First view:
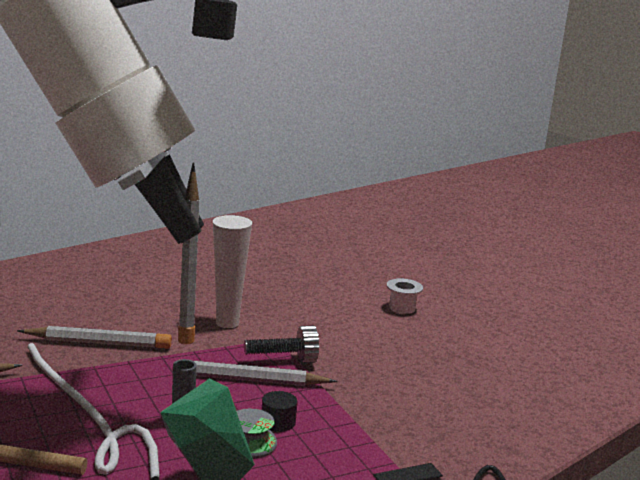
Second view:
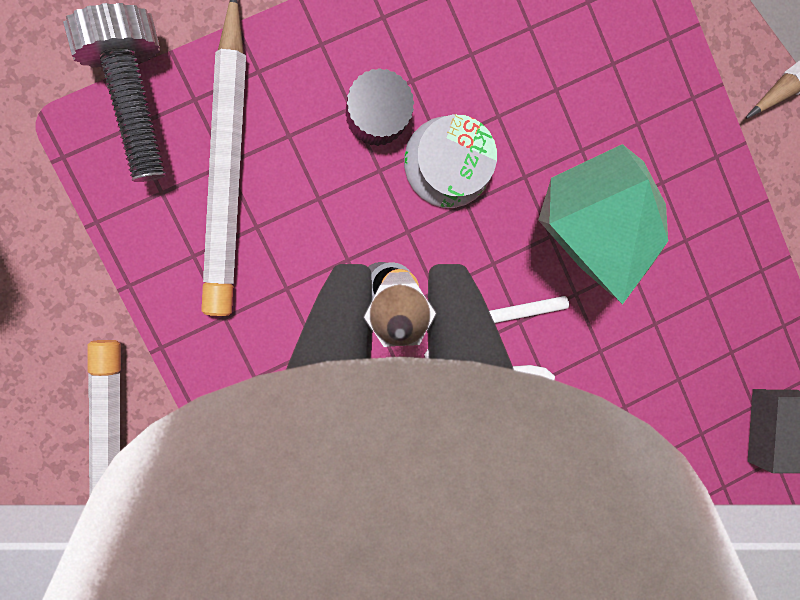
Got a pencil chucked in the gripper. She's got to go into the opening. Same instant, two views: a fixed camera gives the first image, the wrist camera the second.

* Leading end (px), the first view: (186, 342)
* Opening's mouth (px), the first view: (184, 364)
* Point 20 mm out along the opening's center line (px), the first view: (185, 337)
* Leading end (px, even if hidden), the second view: (399, 287)
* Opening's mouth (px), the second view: (391, 286)
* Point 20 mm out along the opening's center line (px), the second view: (398, 289)
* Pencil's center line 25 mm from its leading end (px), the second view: (399, 291)
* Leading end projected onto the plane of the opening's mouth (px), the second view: (393, 284)
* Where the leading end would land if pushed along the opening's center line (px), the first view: (185, 365)

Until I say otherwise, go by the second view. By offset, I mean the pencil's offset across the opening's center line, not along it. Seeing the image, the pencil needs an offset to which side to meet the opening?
The left

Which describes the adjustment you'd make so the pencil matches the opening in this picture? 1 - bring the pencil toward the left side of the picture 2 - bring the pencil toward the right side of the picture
1

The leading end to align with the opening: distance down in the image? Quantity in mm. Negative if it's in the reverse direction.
0

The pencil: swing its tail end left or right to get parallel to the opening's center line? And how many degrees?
Right, 7°

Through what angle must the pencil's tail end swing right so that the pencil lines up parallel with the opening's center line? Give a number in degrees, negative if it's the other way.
7
